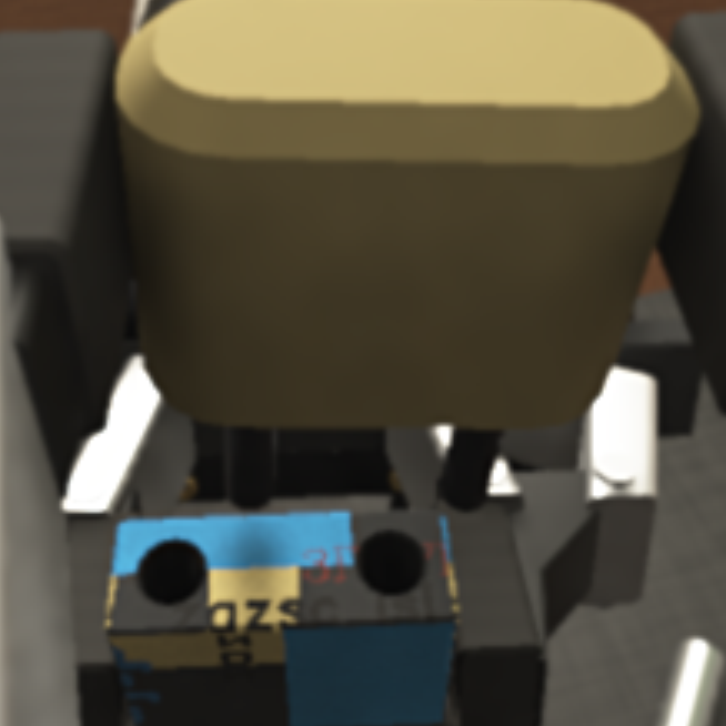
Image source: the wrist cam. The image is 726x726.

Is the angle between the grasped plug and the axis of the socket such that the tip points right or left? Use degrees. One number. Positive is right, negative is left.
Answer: -4

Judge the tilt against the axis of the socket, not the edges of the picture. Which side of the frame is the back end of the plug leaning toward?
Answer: Right

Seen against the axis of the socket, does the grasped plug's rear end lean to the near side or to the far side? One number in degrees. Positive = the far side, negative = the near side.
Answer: 0

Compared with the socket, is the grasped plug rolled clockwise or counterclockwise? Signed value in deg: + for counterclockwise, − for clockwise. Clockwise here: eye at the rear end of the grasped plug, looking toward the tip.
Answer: -1

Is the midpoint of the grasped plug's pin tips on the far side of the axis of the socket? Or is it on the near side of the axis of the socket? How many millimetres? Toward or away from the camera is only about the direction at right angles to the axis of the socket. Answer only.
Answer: 5.5 mm to the far side

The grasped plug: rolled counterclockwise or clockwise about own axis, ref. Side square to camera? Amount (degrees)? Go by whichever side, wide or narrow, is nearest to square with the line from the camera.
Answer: 9° counterclockwise

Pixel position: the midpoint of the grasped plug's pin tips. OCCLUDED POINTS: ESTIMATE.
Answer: [356, 493]

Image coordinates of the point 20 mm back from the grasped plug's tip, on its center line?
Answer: [374, 346]

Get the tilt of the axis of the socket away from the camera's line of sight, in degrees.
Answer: 29

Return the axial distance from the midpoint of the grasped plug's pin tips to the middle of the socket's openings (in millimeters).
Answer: 2.4

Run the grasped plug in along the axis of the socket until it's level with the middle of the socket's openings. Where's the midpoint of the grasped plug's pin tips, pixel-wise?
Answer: [356, 507]
